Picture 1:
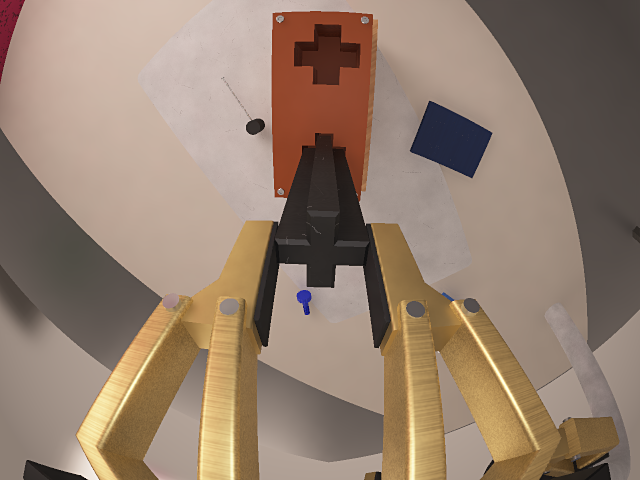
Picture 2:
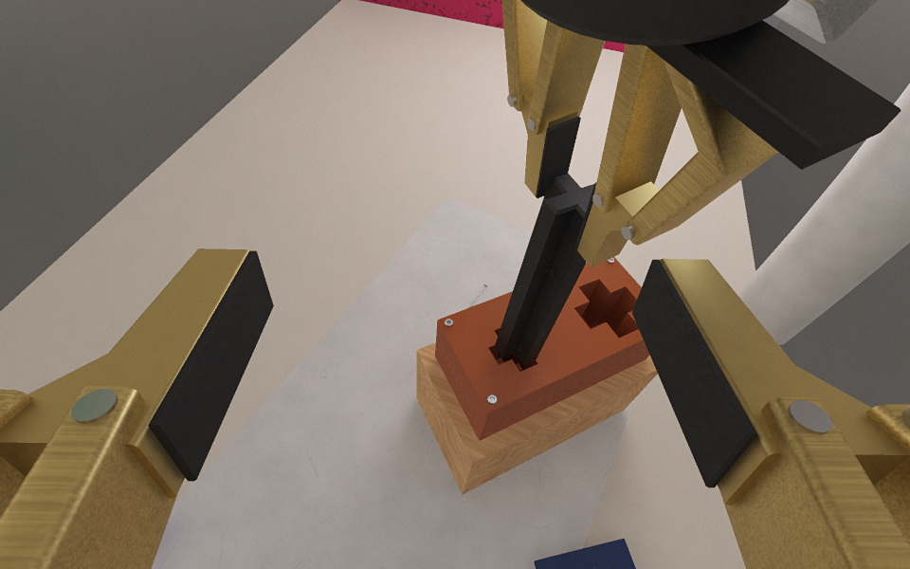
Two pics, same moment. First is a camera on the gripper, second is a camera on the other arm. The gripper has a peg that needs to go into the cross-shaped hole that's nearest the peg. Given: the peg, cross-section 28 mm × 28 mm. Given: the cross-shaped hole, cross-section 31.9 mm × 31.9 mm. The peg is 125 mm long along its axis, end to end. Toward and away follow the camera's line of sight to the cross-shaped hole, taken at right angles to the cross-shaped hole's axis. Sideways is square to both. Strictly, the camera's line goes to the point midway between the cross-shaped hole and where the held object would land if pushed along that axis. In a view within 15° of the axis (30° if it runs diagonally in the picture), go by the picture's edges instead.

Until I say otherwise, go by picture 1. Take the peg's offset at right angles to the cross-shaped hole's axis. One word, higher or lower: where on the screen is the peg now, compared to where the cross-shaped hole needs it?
higher
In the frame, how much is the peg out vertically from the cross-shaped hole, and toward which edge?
1.0 mm, toward the top edge
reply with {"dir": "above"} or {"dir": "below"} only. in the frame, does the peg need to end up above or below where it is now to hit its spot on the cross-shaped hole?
{"dir": "below"}
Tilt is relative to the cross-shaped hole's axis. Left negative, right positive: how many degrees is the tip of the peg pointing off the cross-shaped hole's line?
-2°
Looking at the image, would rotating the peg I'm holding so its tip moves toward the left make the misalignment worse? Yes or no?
Yes
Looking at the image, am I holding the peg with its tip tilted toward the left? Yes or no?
Yes
